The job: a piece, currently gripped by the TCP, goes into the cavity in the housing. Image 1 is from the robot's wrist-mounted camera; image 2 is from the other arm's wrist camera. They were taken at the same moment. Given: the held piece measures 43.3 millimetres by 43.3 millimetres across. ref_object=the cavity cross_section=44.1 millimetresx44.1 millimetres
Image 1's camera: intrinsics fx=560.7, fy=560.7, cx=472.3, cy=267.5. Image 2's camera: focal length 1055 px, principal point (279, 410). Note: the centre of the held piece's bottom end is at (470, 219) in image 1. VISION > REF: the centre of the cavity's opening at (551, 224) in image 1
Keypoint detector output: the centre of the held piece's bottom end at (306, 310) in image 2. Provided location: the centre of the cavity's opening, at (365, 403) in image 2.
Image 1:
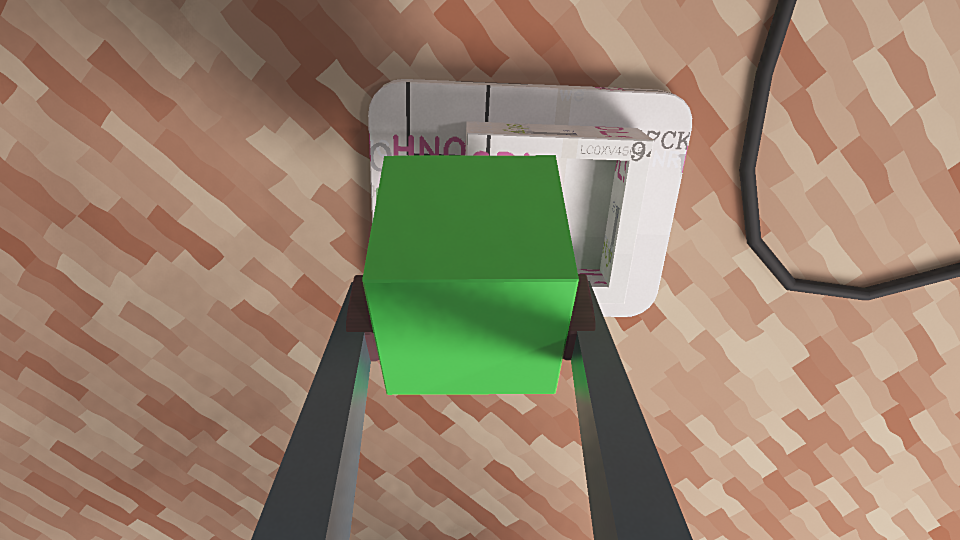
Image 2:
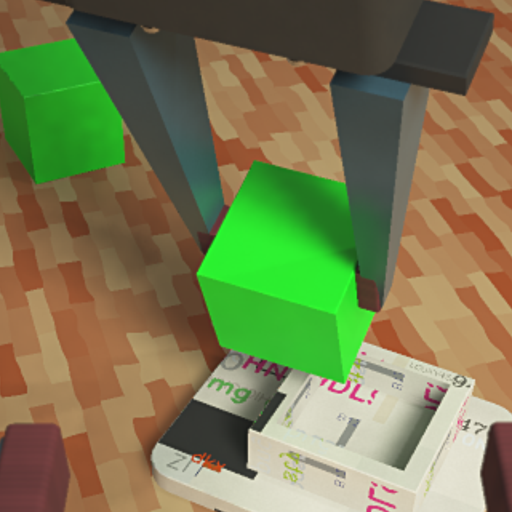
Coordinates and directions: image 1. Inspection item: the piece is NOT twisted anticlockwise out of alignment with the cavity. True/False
False
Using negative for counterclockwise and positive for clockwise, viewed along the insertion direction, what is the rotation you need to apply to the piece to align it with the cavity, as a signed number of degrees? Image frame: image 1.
+3°
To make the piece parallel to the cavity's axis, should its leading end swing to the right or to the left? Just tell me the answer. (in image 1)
left
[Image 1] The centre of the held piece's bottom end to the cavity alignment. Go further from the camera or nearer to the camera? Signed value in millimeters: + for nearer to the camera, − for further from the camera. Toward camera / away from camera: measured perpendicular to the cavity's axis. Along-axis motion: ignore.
-16.7
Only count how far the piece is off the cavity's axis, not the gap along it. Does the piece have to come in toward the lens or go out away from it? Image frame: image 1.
out
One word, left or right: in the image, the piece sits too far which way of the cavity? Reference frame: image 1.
left
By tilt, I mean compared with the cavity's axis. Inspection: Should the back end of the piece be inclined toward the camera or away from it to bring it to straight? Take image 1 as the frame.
The back end should be inclined 20° toward the camera.
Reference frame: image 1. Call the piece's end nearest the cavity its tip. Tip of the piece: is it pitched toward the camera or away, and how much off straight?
Toward, 20°
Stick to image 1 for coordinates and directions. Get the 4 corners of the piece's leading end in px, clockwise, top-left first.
(386, 156), (553, 155), (539, 270), (401, 271)
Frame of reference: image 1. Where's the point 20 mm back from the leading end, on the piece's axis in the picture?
(470, 270)
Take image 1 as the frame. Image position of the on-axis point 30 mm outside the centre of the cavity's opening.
(567, 264)
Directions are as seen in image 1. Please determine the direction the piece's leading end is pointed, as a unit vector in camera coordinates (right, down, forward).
[-0.01, -0.72, 0.69]
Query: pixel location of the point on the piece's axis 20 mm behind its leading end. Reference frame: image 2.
(300, 276)
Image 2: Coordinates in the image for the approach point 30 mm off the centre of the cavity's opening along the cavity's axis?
(374, 334)
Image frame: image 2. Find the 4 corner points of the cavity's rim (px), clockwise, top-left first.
(331, 343), (450, 384), (403, 471), (275, 423)
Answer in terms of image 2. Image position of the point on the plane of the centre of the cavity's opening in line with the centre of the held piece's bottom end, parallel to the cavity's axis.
(302, 360)
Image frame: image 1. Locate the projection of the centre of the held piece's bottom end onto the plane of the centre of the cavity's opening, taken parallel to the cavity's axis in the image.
(469, 194)
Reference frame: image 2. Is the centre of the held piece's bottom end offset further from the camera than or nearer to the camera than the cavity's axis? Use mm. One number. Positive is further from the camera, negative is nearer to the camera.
+17.9
